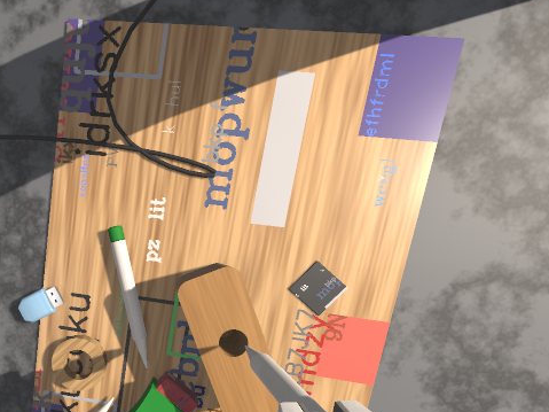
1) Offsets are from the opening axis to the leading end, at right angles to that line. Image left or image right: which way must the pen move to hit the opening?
Image left

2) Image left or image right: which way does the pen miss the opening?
Image right

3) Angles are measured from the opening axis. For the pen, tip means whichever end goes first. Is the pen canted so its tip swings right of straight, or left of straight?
Left

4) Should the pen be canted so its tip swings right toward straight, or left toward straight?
Right

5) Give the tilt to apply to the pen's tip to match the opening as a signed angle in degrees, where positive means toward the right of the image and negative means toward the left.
+5.7°

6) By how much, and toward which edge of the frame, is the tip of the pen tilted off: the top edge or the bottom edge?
3.6° toward the top edge

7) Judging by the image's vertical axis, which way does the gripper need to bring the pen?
Down

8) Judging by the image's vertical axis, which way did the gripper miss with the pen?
Up
